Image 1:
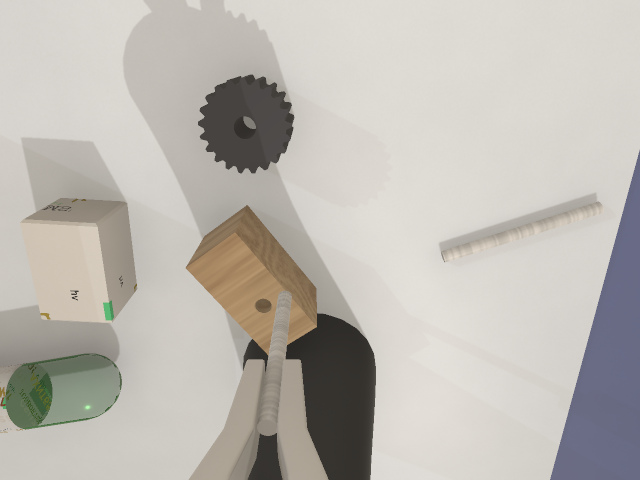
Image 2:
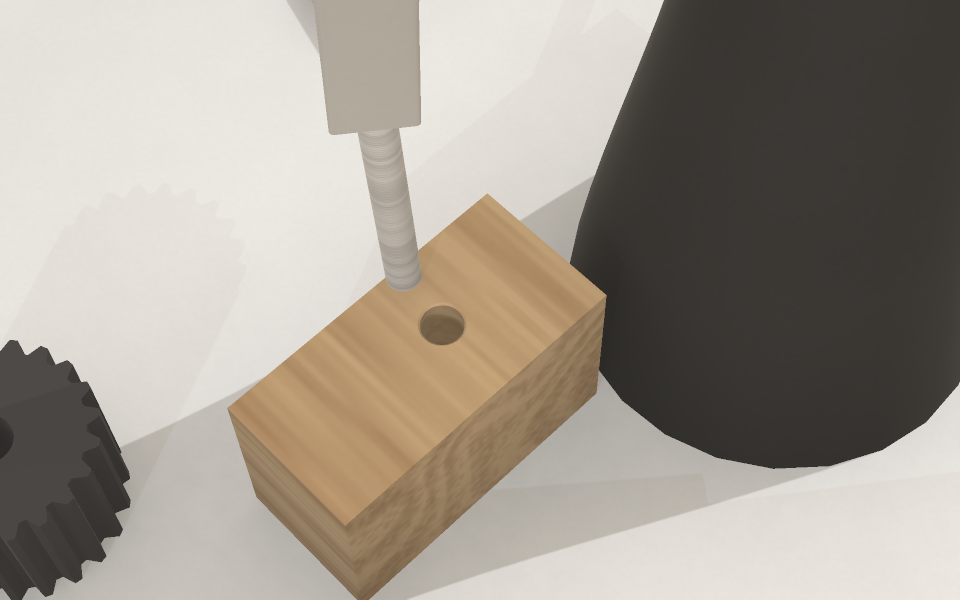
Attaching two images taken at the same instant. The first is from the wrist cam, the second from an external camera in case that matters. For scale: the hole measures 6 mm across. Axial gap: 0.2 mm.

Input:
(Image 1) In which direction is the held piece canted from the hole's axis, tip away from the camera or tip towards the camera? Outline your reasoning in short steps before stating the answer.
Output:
Tip at [285, 296]
50 mm back along its center line: [272, 387]
If it were straight, that would be at [273, 393]
The difference has a component of 5.0 px towards the camera
At about 3.01 px/mm, that's 5.0 / 3.01 = 1.7 mm
Its tail end leans asin(1.7 / 50) = 2° that way, so its tip points away from the camera
Answer: Away

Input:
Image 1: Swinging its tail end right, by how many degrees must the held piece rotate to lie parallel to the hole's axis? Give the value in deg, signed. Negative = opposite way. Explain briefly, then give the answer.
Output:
Tip at [285, 296]
50 mm back along its center line: [272, 387]
If it were straight, that would be at [273, 393]
The difference has a component of 1.3 px left
At about 3.84 px/mm, that's 1.3 / 3.84 = 0.3 mm
Its tail end leans asin(0.3 / 50) = 0° that way
Answer: 0

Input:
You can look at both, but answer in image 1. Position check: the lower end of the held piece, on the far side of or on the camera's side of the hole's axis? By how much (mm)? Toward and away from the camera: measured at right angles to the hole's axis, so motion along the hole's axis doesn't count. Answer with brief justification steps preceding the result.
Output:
Image 1: tip at [285, 296], hole at [263, 306]
Image 2: tip at [403, 275], hole at [442, 324]
Let g be the gap along the axis, d the offset away from image 1's camera, and s the offset to the right in image 1
s ≈ 7.2 mm
In image 1 it looks -4.9 mm out along the axis: 0.53 g + 0.85 d - 0.03 s = -4.9
In image 2 it looks -4.8 mm across the axis (right is positive): 0.99 d + 0.11 s = -4.8
Solving: g = 0.2 mm, d = -5.6 mm
Answer: Camera's side, 5.6 mm
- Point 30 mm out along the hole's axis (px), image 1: [253, 357]
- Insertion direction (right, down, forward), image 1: [0.00, -0.41, 0.91]
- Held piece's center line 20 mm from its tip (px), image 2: [389, 196]
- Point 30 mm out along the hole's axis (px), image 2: [433, 202]
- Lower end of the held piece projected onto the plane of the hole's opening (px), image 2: [403, 276]
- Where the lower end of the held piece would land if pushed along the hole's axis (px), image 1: [285, 296]

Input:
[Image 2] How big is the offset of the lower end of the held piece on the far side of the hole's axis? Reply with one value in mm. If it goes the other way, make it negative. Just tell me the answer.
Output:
7.9
